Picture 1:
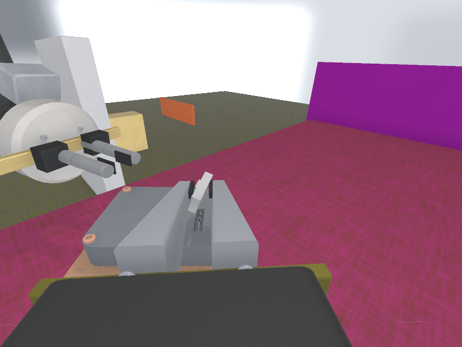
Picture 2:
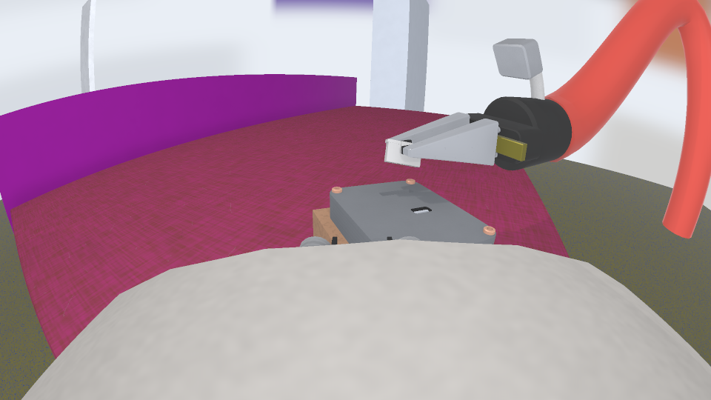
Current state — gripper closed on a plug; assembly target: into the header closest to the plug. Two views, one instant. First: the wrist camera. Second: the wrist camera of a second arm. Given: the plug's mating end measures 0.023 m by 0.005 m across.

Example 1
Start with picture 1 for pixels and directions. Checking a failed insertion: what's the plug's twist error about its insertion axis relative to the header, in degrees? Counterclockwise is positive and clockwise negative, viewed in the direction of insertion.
-13°
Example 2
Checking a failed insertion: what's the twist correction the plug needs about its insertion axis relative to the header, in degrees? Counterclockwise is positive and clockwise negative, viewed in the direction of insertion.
13°
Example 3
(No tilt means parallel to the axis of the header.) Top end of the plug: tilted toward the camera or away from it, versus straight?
Toward
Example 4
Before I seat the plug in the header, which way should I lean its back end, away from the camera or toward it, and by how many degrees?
Away from the camera, by 16 degrees.
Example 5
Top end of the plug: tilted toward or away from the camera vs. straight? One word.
toward
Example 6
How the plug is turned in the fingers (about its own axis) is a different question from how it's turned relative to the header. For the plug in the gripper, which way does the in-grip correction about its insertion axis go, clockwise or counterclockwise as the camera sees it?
counterclockwise
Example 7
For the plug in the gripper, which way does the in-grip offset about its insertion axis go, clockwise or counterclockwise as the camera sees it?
clockwise
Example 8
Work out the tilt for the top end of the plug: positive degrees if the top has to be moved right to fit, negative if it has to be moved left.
-14°
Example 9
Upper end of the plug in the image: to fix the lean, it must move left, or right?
left
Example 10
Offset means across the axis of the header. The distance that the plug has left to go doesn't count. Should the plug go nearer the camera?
No
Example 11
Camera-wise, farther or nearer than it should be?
Nearer
